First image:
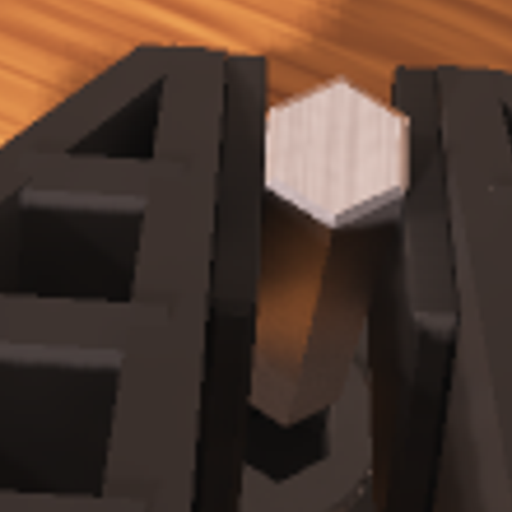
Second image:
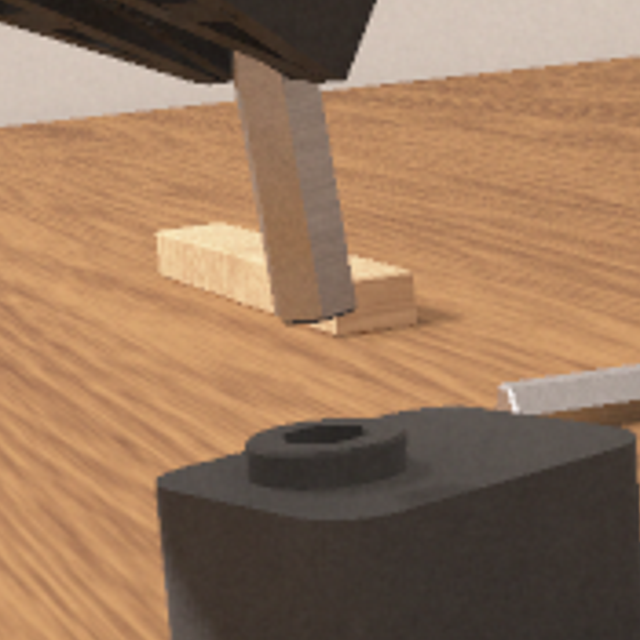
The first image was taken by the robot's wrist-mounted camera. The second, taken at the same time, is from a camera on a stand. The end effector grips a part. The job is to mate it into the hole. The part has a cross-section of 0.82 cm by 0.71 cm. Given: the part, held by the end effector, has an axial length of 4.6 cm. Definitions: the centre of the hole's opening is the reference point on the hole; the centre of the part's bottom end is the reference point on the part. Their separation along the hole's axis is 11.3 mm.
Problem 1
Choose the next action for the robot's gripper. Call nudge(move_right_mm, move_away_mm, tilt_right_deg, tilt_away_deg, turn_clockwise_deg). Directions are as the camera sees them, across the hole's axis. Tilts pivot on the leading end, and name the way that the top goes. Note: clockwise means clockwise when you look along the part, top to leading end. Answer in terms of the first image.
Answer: nudge(0.0, -0.2, 0, 6, -1)
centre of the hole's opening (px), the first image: (280, 423)
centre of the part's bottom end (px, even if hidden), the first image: (289, 370)
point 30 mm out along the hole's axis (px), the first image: (308, 271)
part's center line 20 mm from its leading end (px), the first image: (306, 291)
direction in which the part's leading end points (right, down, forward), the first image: [-0.09, 0.44, 0.89]
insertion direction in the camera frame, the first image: [-0.10, 0.53, 0.85]
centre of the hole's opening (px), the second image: (325, 434)
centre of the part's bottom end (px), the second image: (316, 315)
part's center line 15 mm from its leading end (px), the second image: (289, 156)
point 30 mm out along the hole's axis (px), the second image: (297, 112)
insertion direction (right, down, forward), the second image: [0.09, 0.98, 0.17]
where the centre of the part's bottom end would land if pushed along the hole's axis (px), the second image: (327, 433)
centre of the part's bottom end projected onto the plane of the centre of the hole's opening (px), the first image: (280, 421)
